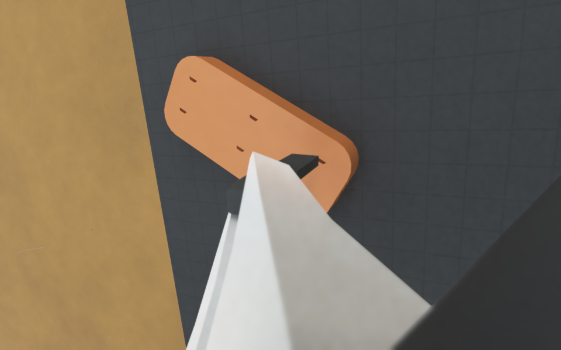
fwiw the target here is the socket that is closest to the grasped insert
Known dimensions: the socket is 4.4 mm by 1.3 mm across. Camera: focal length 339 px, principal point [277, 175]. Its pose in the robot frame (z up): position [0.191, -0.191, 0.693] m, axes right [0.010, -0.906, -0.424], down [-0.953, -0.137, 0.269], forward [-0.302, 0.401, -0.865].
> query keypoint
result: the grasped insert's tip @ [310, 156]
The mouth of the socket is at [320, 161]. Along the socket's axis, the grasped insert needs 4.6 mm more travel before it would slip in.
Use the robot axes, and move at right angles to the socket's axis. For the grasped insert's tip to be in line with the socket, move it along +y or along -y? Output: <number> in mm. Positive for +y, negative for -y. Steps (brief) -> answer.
Move right ≈ 3.0 mm, along [0.01, -1.00, 0.00]
Move toward the bottom of the picture ≈ 2.8 mm, along [-1.00, -0.01, 0.00]
y: 3.0 × -1.0 + 2.8 × -0.01 = -3.0 mm
=> -3.0

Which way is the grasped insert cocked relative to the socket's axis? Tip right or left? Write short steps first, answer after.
Tip at [310, 156]
50 mm back along its center line: [251, 194]
If it were straight, that would be at [246, 197]
The difference has a component of 5.3 px right
At about 3.32 px/mm, that's 5.3 / 3.32 = 1.6 mm
Its tail end leans asin(1.6 / 50) = 2° that way, so its tip points left
=> left

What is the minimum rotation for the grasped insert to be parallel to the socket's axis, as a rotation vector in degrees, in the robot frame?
[-2, -1, 0]

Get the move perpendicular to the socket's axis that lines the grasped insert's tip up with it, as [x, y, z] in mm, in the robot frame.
[-2.7, -3.0, 0.0]

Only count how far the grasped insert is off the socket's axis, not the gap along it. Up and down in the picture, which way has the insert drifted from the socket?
Up

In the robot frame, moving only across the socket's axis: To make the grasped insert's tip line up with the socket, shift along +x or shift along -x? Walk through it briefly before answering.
Move right ≈ 3.0 mm, along [0.01, -1.00, 0.00]
Move toward the bottom of the picture ≈ 2.8 mm, along [-1.00, -0.01, 0.00]
x: 3.0 × 0.01 + 2.8 × -1.0 = -2.8 mm
=> -x

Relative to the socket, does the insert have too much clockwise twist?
No.

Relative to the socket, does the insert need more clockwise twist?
Yes.
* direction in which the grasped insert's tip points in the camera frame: [0.39, -0.26, 0.88]
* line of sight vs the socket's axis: 23 degrees
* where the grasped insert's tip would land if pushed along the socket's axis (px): [313, 153]
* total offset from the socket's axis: 4.1 mm
